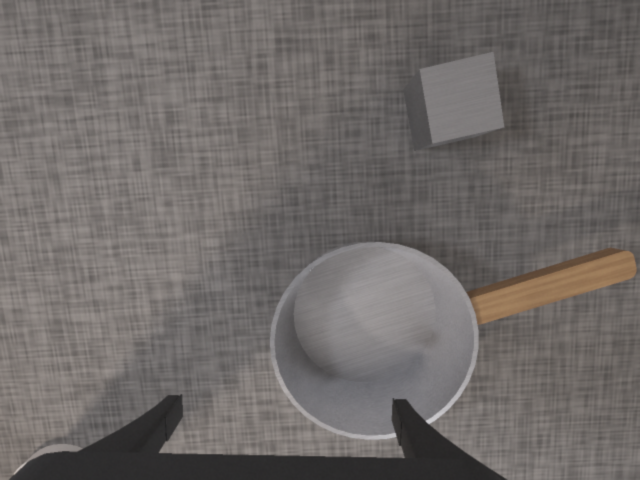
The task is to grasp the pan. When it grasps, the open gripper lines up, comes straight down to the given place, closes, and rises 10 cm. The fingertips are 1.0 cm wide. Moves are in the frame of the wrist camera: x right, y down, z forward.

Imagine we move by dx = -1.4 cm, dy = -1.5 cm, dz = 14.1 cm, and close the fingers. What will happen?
It swings in the fingers, since they grip too far from its center of mass.
